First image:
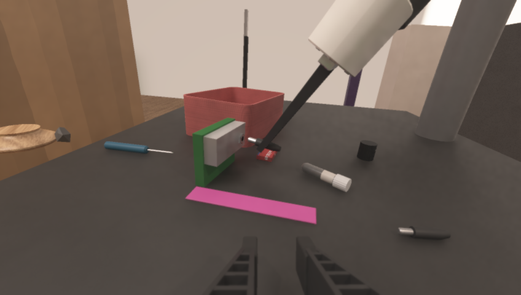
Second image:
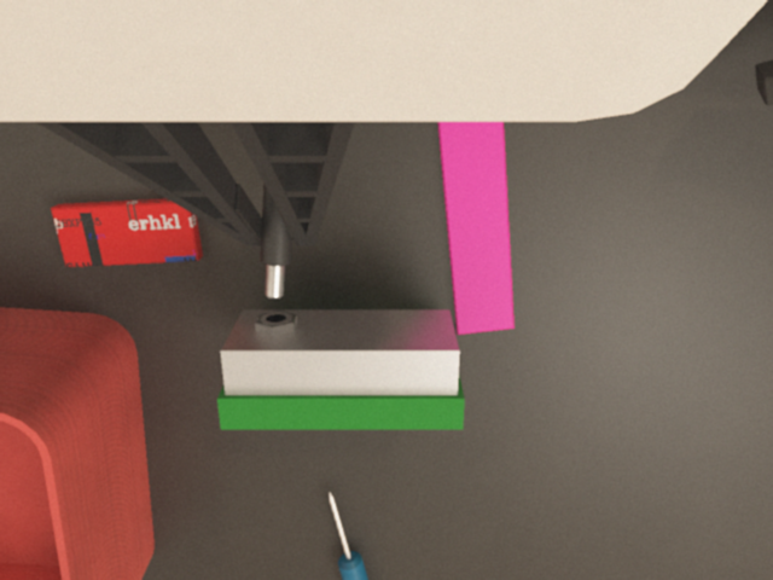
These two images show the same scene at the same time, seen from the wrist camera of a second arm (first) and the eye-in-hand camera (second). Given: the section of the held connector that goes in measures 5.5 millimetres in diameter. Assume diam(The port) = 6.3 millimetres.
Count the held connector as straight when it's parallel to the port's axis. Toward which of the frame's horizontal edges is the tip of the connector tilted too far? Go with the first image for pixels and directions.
Toward the top edge
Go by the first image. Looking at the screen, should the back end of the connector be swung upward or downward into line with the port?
upward
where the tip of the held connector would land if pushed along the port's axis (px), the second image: (275, 319)
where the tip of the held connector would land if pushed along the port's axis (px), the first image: (242, 138)
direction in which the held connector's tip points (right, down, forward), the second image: [-0.10, 0.95, 0.30]
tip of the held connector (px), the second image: (273, 296)
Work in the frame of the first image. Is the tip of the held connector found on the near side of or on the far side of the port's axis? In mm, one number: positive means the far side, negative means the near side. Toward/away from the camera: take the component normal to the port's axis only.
0
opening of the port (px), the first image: (242, 138)
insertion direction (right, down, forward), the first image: [-0.94, -0.18, 0.28]
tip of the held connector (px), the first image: (248, 139)
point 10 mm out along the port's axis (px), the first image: (250, 140)
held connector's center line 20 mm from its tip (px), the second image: (277, 231)
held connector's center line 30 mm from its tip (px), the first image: (271, 146)
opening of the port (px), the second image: (276, 318)
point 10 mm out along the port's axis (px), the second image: (273, 287)
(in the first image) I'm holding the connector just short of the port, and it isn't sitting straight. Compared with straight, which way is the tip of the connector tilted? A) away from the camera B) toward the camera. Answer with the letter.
A
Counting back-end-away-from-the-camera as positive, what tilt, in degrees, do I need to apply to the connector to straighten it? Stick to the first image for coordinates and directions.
4.0 degrees
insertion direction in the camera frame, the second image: [0.00, 0.93, 0.37]
